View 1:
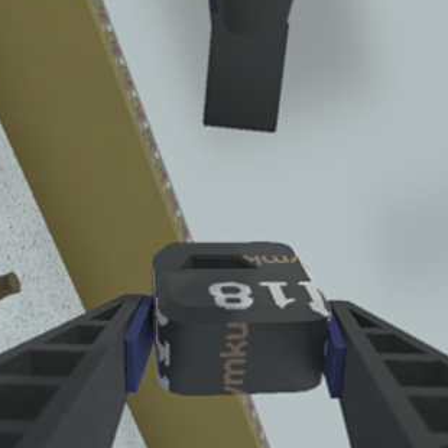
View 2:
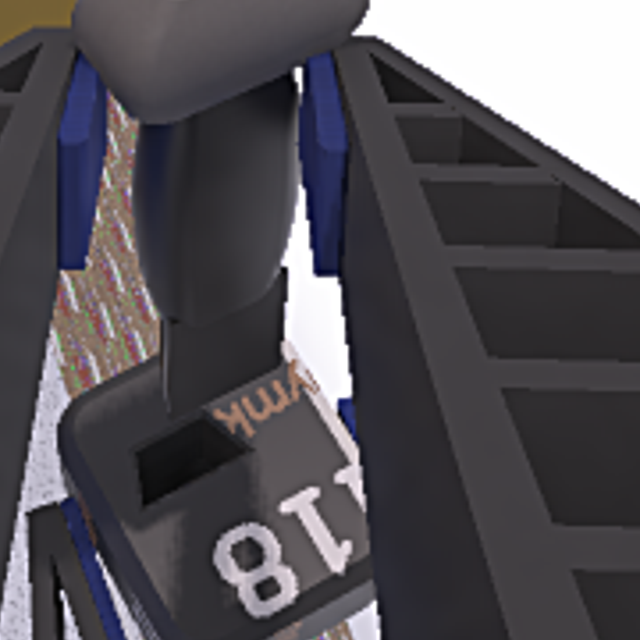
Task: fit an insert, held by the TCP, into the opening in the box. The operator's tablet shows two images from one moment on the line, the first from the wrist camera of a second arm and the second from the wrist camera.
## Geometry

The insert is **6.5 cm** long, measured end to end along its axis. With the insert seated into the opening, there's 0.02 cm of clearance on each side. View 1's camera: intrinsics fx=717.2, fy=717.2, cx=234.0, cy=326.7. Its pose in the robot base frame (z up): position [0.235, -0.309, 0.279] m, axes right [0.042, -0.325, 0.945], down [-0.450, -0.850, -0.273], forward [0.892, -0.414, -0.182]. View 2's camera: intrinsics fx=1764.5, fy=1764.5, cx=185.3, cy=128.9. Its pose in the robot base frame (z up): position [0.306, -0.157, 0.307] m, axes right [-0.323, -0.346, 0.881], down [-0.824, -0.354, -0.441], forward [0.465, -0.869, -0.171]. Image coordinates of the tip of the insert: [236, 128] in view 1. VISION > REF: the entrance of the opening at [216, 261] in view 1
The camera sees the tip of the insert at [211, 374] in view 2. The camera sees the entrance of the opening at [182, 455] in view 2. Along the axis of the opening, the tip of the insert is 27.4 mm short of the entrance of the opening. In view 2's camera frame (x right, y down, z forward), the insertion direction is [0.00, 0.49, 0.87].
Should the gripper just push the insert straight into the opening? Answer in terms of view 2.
Not yet. Swing the insert's rear end 9° towards the camera, pivoting on its leading end. Move the insert 3 mm left. Then slide it straight in.
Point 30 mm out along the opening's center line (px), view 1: [222, 112]
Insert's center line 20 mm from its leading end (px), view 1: [248, 13]
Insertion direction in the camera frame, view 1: [-0.05, 0.89, 0.45]
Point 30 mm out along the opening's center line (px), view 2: [182, 362]
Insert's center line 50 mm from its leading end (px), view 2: [221, 72]
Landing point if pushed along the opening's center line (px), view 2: [207, 457]
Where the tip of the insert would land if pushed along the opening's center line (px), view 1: [230, 264]
